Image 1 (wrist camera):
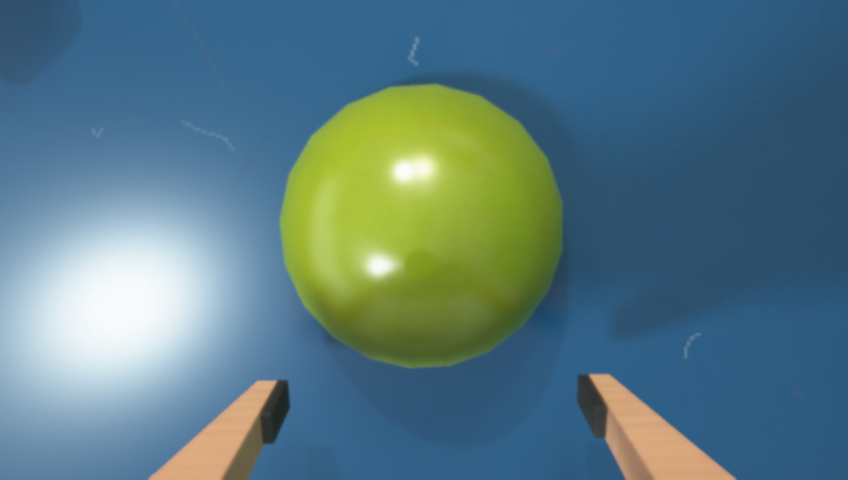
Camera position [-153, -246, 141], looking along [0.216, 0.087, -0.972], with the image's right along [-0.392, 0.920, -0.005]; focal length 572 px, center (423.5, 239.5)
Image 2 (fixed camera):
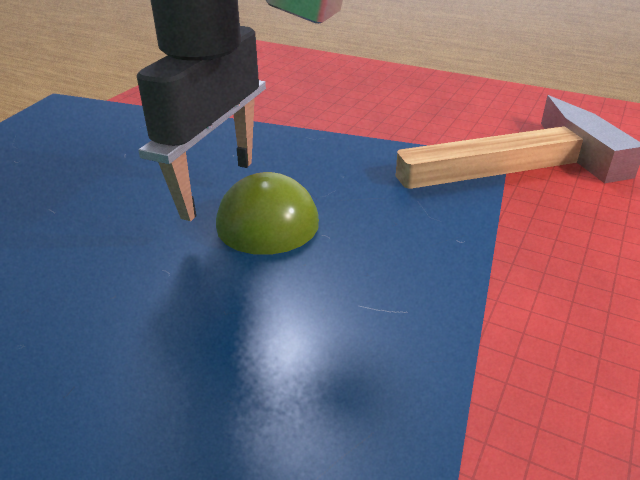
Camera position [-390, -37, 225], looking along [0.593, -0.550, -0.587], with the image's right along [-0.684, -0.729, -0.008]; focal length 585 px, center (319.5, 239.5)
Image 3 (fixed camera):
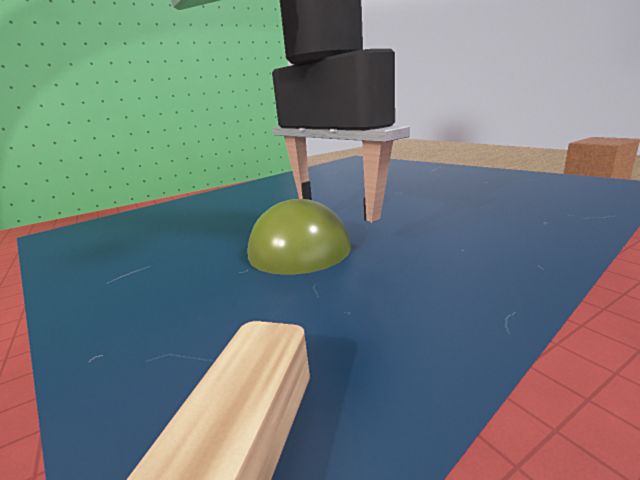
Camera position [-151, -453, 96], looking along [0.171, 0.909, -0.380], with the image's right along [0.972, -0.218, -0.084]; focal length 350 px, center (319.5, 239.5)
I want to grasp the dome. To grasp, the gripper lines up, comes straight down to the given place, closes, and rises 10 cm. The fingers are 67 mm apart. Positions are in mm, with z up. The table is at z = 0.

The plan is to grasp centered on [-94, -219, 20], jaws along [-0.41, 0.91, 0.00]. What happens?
The fingers miss it, and close on air.
